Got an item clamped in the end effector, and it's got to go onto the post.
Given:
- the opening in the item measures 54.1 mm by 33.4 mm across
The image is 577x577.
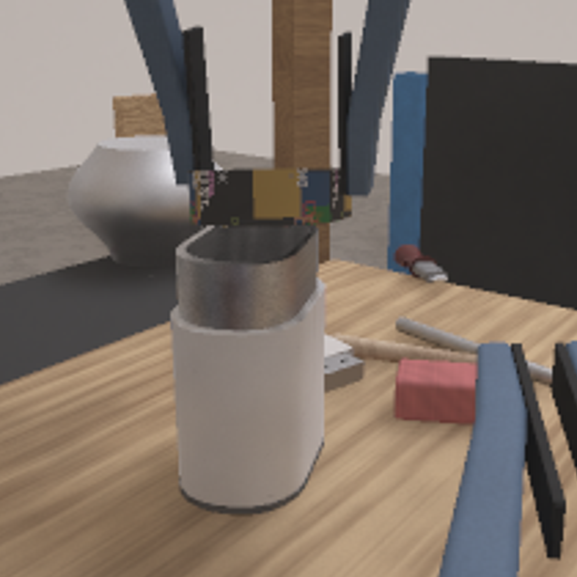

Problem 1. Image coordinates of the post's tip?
[251, 238]

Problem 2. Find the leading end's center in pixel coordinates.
[276, 219]

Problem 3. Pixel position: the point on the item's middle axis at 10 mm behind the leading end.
[275, 183]

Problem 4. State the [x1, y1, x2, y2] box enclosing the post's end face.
[175, 216, 318, 265]

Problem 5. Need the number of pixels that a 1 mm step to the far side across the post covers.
0.9

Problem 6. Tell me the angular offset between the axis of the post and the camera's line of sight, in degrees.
75

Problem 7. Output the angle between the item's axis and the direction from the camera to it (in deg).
87

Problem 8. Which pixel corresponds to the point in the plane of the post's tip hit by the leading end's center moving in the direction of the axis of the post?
[276, 239]

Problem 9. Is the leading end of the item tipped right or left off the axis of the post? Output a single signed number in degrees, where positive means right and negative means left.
1

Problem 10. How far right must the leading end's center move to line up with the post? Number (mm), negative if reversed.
-7.1

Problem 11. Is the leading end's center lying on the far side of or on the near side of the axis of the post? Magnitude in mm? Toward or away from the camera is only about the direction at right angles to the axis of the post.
Can't tell exactly from this view: probably between 6.0 mm to the near side and 7.0 mm to the far side. I'd look again from closer, or from another side.

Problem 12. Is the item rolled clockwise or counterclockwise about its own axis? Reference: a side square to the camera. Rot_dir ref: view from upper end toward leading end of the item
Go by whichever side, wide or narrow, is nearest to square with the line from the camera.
Clockwise

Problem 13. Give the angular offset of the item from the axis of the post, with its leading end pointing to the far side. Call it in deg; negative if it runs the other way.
-10

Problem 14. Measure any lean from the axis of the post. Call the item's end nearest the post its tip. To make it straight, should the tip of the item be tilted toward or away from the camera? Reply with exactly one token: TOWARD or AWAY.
AWAY

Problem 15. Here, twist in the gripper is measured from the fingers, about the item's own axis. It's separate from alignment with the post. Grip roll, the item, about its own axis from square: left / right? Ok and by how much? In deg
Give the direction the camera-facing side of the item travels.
0 deg
